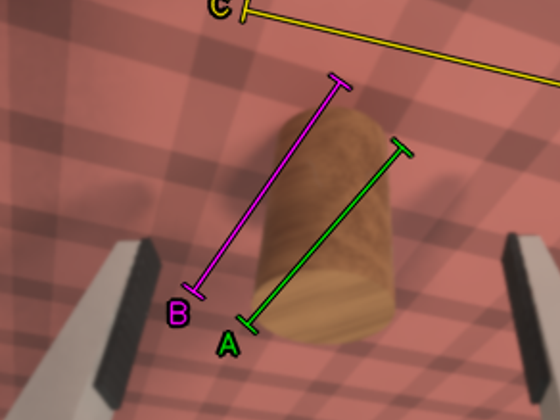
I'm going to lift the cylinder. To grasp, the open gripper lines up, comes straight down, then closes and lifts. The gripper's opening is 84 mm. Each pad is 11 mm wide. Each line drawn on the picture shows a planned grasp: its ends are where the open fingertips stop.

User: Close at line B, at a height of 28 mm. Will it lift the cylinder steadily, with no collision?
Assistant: No.
